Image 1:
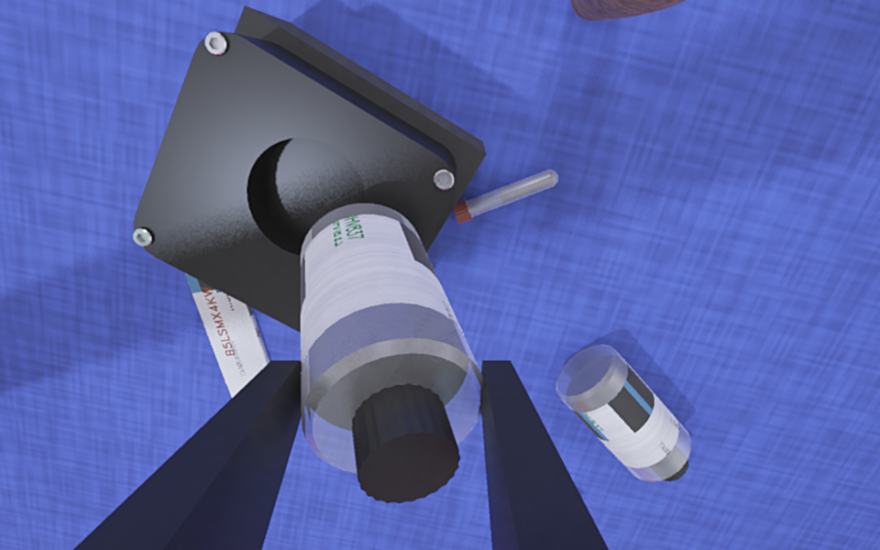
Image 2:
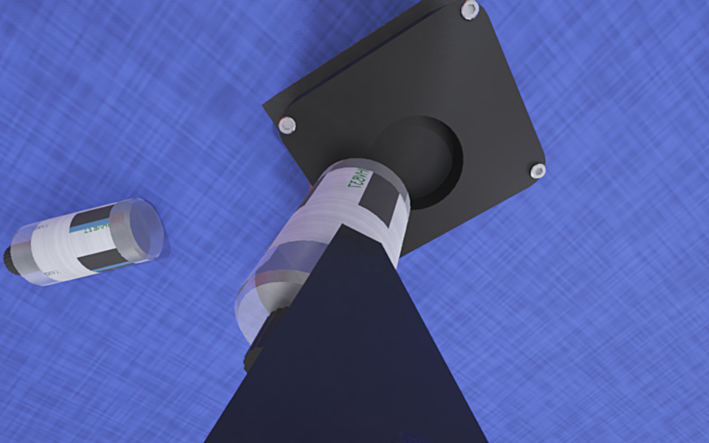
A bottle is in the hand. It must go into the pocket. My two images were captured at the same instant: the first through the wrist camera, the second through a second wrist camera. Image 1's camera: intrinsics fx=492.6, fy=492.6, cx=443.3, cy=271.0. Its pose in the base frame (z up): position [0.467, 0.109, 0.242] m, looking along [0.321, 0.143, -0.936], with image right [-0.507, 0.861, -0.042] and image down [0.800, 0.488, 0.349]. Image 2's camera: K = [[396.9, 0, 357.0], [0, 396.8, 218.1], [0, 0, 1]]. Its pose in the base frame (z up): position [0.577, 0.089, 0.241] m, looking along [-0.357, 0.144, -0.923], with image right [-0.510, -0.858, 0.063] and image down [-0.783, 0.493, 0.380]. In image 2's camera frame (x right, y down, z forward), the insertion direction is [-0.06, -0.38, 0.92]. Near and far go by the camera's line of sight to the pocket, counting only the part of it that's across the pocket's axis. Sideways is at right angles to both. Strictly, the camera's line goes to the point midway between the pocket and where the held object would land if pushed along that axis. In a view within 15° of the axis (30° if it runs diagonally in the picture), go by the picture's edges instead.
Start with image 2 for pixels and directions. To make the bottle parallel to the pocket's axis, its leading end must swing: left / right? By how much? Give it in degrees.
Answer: 19 degrees left
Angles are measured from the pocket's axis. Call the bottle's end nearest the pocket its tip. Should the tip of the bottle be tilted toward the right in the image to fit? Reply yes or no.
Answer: no
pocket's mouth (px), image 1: [306, 199]
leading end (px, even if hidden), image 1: [362, 256]
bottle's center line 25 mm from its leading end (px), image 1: [372, 299]
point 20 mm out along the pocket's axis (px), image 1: [286, 214]
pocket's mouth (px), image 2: [415, 165]
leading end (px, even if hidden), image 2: [362, 200]
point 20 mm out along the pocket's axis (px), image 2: [426, 178]
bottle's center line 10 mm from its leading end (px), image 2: [356, 213]
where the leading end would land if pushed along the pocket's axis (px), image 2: [360, 190]
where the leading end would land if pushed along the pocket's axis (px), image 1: [369, 243]
